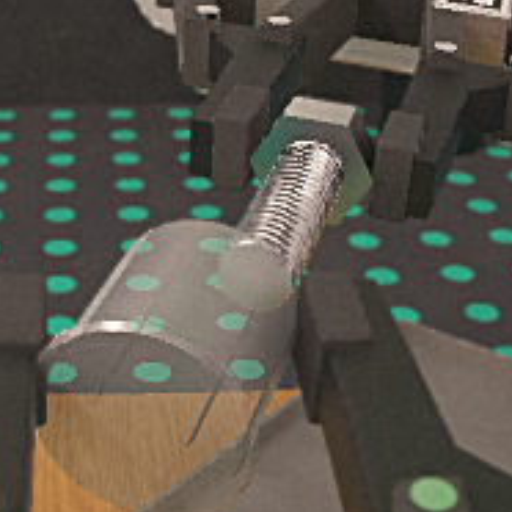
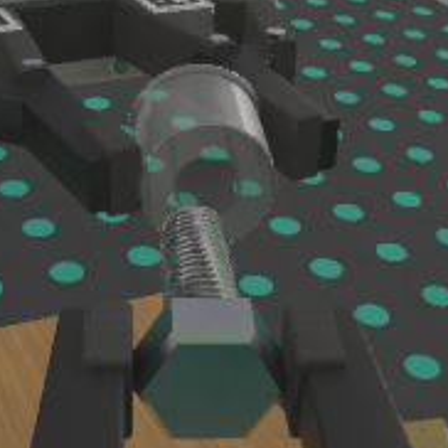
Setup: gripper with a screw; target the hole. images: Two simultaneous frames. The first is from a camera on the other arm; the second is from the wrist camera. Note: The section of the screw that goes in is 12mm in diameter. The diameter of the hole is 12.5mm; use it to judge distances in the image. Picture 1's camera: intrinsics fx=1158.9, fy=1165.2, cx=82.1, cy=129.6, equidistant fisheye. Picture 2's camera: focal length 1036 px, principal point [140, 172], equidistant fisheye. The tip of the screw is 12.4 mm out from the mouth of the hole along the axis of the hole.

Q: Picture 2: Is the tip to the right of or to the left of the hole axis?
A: left
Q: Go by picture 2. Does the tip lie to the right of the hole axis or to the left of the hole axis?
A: left
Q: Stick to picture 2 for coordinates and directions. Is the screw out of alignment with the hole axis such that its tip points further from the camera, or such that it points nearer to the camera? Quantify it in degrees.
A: 0°
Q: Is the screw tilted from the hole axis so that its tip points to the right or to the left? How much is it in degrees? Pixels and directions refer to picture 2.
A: right, 1°
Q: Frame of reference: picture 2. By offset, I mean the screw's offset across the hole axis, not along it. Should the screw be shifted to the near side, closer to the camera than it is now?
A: Yes
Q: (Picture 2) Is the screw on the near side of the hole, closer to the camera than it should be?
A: No
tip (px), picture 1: [254, 277]
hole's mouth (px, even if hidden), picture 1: [208, 302]
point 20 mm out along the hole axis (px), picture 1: [247, 230]
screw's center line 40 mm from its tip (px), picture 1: [317, 157]
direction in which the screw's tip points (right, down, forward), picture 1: [-0.39, 0.40, -0.83]
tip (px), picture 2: [194, 234]
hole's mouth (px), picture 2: [208, 187]
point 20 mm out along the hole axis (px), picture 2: [218, 242]
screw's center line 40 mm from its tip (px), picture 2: [209, 376]
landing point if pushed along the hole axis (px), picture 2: [189, 201]
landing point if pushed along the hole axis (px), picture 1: [230, 325]
